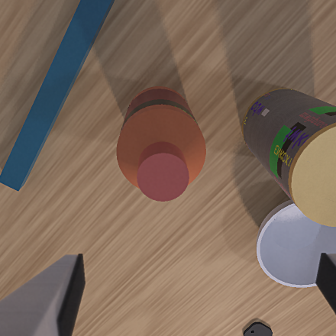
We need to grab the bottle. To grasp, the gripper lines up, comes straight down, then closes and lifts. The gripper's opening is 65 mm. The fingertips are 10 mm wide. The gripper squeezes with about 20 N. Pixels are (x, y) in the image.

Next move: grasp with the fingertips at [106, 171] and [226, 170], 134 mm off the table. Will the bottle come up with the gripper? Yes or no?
Yes
